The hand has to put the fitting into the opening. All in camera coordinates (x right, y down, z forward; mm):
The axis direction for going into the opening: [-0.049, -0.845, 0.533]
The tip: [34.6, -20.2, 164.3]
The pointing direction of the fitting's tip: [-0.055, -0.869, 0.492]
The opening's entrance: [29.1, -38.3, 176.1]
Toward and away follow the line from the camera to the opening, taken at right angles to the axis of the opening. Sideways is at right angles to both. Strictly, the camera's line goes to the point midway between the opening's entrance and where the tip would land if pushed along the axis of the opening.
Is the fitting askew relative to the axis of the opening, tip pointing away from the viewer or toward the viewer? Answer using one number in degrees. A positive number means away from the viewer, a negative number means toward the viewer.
-3
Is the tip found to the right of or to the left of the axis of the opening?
Right
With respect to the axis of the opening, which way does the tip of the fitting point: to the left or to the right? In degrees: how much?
0 degrees
